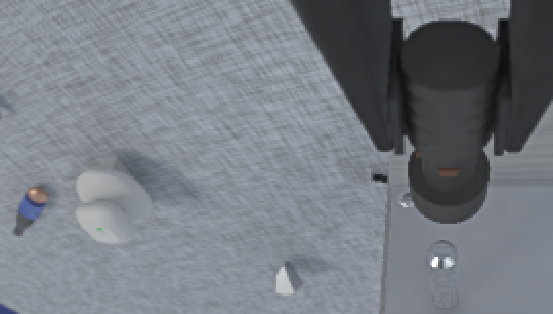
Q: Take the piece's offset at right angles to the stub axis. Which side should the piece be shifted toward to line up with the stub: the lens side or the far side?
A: the far side
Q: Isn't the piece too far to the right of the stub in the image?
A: Yes
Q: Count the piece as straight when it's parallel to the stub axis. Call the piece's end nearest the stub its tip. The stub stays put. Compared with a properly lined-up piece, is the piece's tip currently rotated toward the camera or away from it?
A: The tip is rotated 7.6° away from the camera.
